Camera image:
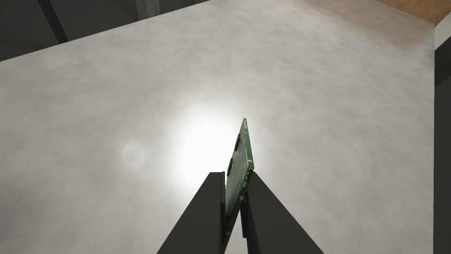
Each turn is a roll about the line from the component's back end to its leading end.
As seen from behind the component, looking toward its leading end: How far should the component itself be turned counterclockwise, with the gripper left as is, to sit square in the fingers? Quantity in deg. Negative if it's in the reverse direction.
+16
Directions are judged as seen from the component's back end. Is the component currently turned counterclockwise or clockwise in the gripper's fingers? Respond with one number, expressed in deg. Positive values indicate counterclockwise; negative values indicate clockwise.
-16
